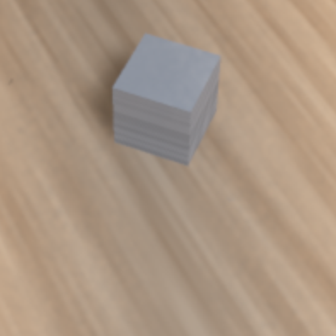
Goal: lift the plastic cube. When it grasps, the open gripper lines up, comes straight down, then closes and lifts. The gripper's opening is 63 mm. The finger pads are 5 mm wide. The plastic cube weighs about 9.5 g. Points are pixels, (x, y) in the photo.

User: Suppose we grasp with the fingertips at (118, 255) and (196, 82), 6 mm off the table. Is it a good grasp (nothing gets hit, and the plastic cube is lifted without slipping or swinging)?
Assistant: Yes
